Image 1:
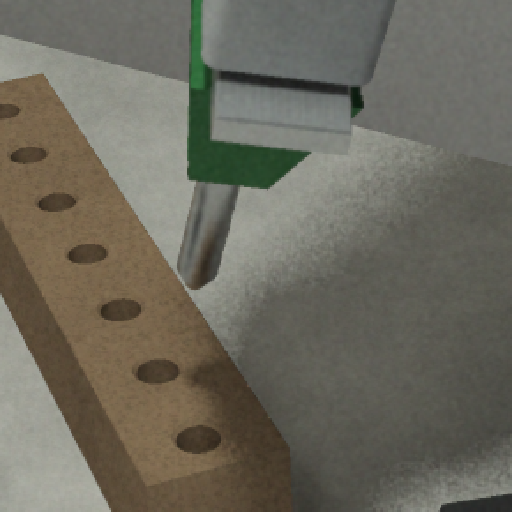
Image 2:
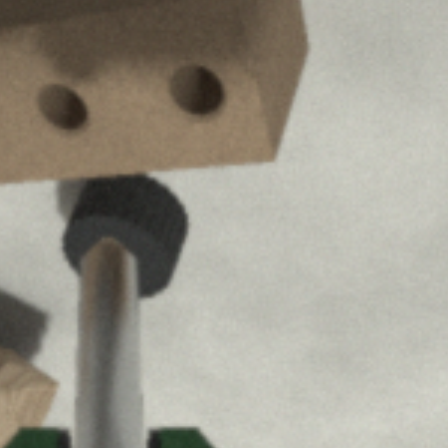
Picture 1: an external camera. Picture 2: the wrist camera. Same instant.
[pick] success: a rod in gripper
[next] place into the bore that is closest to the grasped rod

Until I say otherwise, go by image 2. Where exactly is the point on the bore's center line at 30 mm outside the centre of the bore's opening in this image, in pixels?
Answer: [146, 220]

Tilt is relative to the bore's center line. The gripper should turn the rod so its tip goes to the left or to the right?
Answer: So the tip goes to the right.

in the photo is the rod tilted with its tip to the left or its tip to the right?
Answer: left

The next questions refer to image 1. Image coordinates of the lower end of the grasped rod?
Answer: [193, 283]

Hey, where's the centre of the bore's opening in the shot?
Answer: [198, 436]

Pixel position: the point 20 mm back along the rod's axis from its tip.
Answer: [208, 223]

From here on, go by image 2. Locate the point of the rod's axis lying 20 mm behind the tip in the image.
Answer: [108, 335]

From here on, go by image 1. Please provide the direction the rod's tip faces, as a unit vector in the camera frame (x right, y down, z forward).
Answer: [-0.12, 0.68, 0.72]

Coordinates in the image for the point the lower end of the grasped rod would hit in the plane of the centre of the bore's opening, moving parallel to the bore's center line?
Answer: [203, 425]

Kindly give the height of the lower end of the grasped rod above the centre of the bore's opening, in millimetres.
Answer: 38.2

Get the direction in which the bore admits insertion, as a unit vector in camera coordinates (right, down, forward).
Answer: [0.08, 0.88, 0.47]

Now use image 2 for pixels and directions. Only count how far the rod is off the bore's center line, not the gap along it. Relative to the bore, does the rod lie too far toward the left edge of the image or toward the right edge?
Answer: It lies too far toward the left edge.

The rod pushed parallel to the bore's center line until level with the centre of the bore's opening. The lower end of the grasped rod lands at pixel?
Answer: [173, 84]

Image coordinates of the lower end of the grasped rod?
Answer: [108, 248]

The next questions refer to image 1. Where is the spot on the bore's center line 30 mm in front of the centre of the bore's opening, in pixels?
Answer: [190, 325]

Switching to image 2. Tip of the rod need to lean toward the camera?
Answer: Yes

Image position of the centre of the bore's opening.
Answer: [194, 94]

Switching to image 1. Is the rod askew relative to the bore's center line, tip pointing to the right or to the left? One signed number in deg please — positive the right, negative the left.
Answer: -11

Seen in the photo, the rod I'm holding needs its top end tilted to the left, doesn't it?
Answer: Yes
